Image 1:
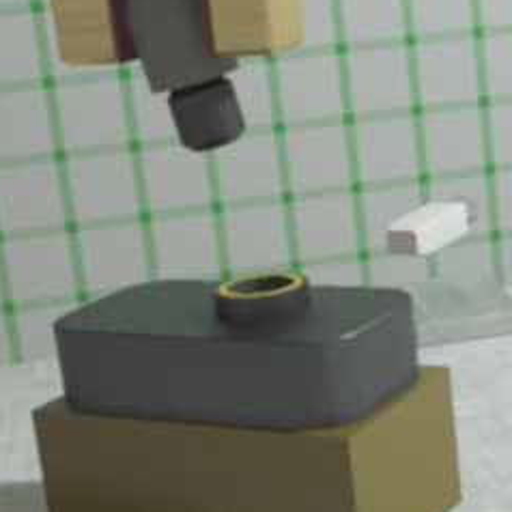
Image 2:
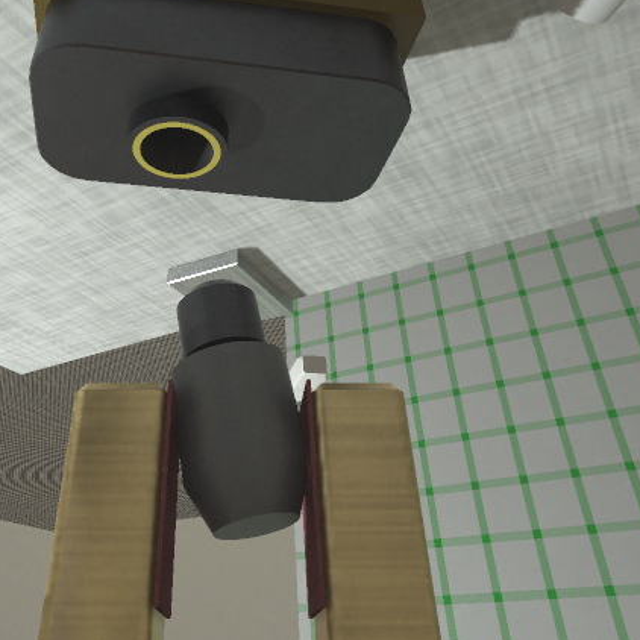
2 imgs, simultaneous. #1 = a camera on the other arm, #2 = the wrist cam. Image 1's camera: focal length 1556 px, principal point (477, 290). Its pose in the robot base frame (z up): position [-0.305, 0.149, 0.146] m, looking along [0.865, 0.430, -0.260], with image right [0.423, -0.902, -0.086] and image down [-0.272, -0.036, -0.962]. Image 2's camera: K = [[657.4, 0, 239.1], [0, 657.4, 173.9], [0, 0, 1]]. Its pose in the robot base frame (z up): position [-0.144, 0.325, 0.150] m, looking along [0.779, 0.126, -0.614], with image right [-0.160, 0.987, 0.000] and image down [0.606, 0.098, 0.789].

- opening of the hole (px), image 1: (260, 285)
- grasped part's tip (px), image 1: (217, 145)
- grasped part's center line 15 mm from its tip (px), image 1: (194, 75)
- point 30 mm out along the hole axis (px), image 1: (242, 142)
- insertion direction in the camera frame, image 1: [0.09, 0.96, 0.26]
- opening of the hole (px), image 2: (176, 151)
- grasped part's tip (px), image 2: (214, 294)
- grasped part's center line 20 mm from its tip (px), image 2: (234, 405)
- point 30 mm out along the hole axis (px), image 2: (166, 287)
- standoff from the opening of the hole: 28.8 mm
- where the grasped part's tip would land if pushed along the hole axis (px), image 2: (217, 166)
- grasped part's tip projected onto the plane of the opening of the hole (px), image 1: (234, 279)
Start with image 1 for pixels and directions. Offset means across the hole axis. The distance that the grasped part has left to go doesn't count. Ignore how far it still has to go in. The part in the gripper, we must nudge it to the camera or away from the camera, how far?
To the camera, 7.7 mm.
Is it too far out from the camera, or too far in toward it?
Too far out from the camera, 7.7 mm.
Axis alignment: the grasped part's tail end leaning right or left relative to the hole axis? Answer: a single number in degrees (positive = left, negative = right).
11
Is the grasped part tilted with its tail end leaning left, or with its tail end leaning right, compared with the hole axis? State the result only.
left
